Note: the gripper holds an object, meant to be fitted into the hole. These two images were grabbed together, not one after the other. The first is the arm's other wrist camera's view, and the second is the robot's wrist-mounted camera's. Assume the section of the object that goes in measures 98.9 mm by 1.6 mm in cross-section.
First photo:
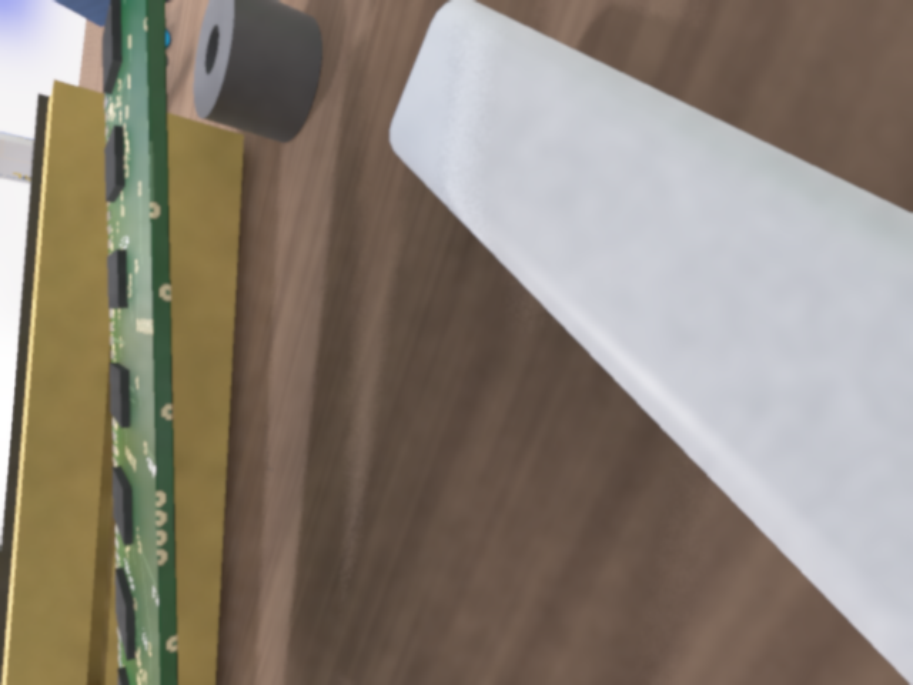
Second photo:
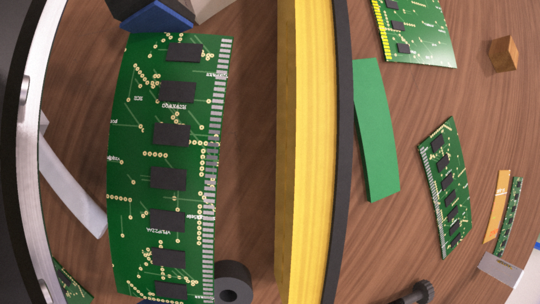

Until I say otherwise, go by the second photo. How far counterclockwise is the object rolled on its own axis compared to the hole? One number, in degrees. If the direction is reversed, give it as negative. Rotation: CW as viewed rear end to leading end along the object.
5

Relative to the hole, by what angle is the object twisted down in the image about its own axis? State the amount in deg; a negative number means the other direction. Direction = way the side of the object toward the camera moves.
-5

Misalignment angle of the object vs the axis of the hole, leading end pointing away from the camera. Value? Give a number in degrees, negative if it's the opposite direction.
3

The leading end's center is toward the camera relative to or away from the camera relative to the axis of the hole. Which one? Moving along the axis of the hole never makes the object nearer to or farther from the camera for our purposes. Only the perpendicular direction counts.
toward

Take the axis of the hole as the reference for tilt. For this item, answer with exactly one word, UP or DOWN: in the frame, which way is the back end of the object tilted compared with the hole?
UP

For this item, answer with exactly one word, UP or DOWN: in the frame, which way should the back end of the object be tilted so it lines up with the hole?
DOWN
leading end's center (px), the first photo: x=117, y=383
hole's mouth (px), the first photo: x=114, y=413
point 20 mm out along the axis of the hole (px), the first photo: x=134, y=420
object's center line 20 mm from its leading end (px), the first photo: x=135, y=400
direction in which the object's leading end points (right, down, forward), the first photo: [-0.60, -0.04, 0.80]
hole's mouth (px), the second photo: x=286, y=161
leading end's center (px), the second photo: x=217, y=180
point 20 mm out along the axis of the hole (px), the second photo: x=226, y=161
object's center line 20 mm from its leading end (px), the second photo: x=157, y=175
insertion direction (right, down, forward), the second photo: [0.99, 0.00, 0.14]
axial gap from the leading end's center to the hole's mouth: 22.9 mm
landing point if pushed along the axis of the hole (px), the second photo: x=287, y=180
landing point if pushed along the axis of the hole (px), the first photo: x=97, y=382
